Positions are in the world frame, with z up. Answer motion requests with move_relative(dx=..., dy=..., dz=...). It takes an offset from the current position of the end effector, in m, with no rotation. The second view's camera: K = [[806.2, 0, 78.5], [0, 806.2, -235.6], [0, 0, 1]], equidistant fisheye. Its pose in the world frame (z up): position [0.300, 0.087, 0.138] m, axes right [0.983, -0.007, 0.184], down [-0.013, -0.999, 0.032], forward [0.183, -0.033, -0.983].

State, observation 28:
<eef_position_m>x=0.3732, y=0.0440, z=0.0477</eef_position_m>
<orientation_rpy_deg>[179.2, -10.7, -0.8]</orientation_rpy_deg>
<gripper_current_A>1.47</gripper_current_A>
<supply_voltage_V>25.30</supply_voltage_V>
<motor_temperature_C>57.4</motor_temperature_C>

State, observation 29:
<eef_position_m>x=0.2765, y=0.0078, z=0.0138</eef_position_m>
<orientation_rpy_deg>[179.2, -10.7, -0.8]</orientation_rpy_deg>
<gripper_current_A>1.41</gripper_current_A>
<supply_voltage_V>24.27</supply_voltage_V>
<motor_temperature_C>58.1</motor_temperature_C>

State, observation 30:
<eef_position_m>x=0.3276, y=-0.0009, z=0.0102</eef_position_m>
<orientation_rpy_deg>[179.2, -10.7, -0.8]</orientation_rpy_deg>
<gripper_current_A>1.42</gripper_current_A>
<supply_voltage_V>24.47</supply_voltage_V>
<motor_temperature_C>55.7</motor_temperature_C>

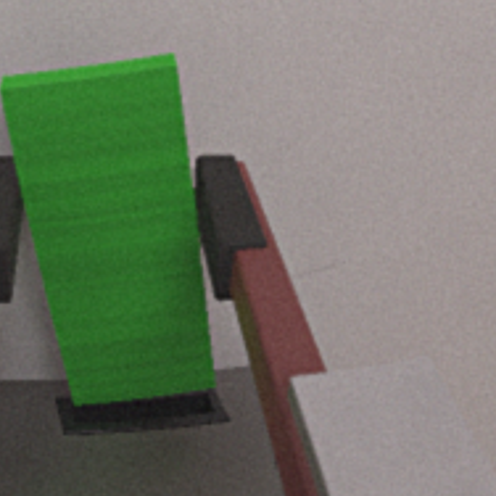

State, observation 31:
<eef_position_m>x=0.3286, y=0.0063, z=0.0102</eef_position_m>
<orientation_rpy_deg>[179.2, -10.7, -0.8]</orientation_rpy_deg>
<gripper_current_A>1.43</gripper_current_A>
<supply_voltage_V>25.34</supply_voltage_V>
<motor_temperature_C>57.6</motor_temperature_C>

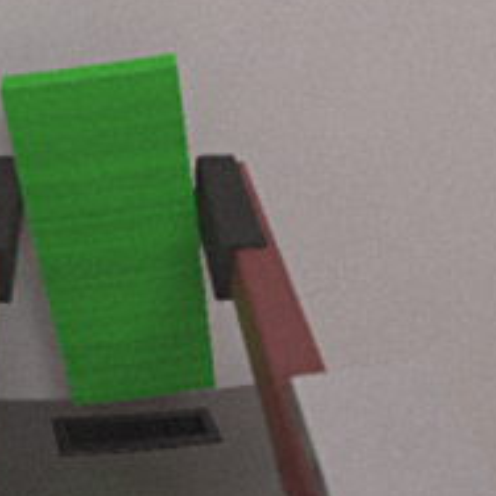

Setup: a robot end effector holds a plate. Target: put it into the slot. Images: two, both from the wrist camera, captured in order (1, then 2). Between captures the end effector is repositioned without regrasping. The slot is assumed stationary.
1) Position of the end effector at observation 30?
x=0.3276, y=-0.0009, z=0.0102
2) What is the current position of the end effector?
x=0.3286, y=0.0063, z=0.0102
